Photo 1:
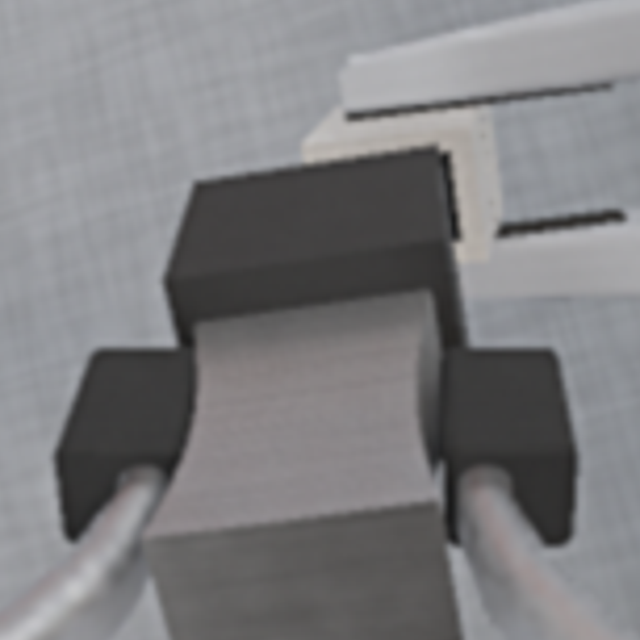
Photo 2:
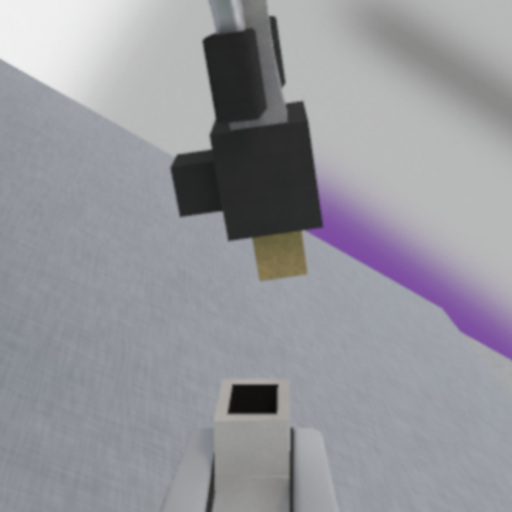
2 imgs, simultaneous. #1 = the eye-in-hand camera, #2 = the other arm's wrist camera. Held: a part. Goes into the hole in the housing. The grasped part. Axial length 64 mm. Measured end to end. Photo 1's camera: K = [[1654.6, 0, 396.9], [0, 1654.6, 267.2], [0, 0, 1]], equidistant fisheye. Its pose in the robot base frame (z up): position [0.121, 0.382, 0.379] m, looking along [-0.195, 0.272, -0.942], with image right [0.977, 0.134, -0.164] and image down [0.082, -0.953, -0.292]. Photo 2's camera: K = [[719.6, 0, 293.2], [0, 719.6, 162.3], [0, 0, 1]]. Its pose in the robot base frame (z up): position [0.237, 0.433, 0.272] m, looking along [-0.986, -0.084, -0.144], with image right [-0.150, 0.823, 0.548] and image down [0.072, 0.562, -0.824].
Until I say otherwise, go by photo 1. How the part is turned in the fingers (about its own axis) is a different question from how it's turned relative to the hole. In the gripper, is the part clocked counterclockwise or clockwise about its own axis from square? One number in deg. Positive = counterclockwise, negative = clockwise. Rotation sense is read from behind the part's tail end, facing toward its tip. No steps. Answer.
9.0

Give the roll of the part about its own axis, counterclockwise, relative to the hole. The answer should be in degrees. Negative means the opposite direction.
0.9

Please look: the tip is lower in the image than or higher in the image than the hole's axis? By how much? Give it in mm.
Higher, 7 mm

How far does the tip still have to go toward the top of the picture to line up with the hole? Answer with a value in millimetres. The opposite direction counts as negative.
-7

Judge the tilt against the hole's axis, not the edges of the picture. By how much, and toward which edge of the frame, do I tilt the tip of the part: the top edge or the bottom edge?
7.0° toward the bottom edge

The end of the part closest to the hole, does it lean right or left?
It leans left.

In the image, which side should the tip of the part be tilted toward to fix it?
Right
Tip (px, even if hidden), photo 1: x=337, y=213
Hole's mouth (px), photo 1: x=394, y=202
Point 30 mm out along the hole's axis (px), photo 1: x=350, y=276
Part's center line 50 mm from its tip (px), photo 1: x=315, y=479
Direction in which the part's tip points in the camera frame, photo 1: [0.00, -0.40, 0.92]
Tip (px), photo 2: x=283, y=265
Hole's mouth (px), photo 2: x=253, y=398
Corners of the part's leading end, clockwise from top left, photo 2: x=261, y=256, x=303, y=250, x=306, y=274, x=260, y=281
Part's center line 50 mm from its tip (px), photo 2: x=247, y=36
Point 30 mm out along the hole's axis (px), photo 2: x=252, y=269
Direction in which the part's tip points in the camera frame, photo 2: [0.14, 0.95, 0.26]
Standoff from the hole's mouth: 31 mm
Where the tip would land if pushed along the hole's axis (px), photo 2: x=283, y=397
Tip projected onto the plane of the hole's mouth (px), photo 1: x=384, y=147

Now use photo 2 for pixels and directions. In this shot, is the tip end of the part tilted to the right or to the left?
It's tilted to the right.
